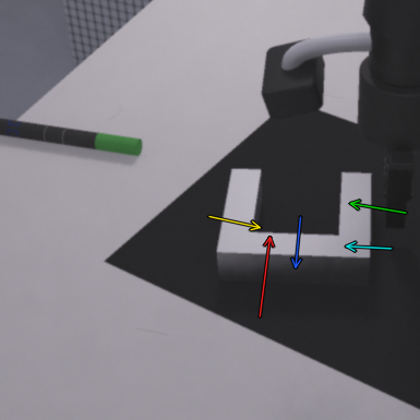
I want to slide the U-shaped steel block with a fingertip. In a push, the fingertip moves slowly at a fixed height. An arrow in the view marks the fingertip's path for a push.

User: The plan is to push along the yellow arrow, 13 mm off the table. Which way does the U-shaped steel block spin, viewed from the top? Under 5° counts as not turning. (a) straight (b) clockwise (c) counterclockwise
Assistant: a

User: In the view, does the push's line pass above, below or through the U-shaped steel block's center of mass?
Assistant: Through it

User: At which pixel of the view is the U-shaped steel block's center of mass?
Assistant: [296, 233]

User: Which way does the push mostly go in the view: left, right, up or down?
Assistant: right
